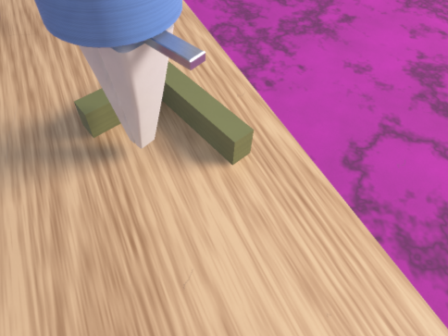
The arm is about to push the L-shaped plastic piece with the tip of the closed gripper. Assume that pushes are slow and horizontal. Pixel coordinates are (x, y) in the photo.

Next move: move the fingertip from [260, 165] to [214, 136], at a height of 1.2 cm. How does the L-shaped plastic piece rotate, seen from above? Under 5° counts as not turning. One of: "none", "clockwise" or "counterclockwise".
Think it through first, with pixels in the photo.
In the photo, it goes mostly left.
The center of mass is at [167, 105].
The push's line passes through the center of mass.
Pushing left, through the center of mass, slides it with almost no turn.
Answer: none
